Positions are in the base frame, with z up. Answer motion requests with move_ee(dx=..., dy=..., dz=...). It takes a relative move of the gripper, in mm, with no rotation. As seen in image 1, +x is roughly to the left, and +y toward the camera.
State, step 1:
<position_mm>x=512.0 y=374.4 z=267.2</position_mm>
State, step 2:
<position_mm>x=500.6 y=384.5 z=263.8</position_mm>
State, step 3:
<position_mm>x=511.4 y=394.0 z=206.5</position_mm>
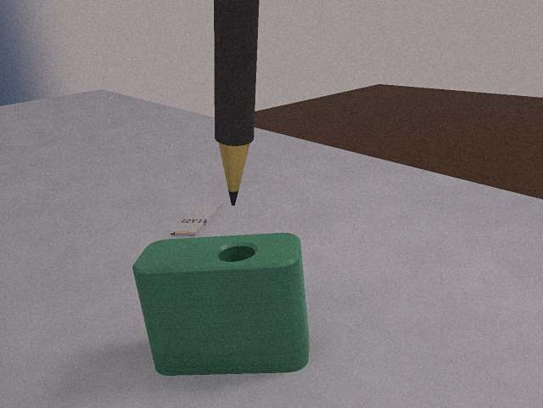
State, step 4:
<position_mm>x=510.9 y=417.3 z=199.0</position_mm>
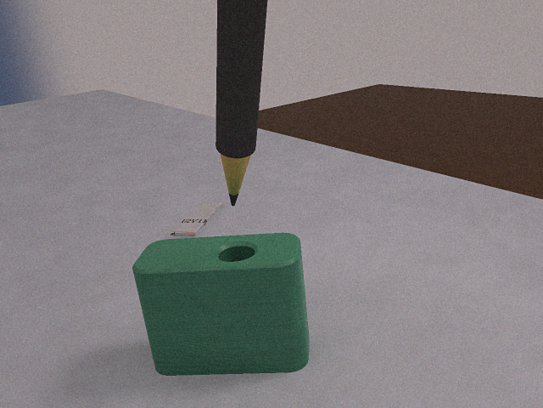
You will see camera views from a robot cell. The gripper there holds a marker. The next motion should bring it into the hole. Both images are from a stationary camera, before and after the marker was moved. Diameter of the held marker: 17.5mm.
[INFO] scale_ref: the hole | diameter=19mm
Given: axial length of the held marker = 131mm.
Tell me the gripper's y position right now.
417.3 mm
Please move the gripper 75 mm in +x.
move_ee(dx=75.0, dy=0.0, dz=0.0)
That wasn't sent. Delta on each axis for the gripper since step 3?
x=-0.5 y=23.3 z=-7.5
